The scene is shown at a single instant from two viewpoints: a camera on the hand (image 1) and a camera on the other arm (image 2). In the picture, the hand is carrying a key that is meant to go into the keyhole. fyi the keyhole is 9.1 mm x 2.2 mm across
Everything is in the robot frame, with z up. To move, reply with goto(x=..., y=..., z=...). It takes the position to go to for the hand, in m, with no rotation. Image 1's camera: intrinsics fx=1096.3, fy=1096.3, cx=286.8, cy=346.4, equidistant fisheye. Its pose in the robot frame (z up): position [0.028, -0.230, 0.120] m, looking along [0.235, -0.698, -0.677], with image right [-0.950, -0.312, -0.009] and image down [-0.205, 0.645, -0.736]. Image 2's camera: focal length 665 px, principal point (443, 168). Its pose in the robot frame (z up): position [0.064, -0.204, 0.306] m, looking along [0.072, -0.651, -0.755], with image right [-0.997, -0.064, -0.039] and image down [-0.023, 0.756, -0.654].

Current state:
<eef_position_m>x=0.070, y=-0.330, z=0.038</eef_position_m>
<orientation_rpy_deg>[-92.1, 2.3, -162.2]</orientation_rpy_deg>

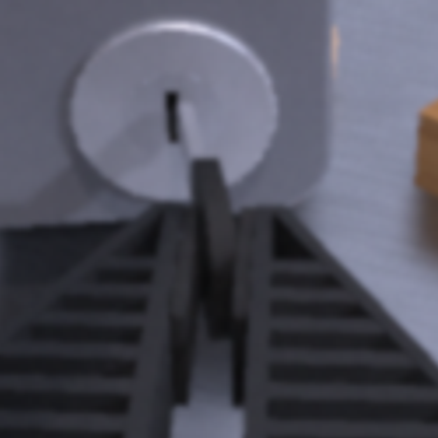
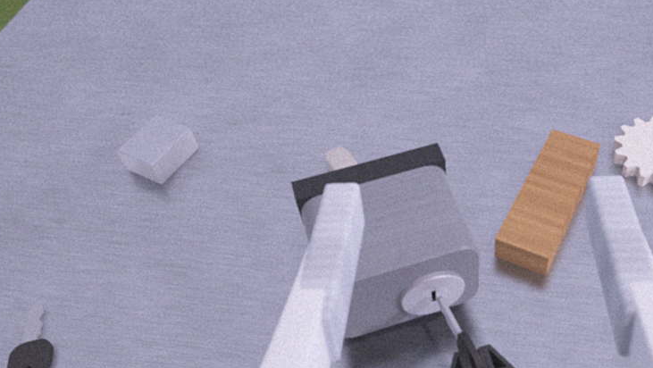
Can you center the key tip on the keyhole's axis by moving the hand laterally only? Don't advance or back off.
goto(x=0.071, y=-0.329, z=0.037)
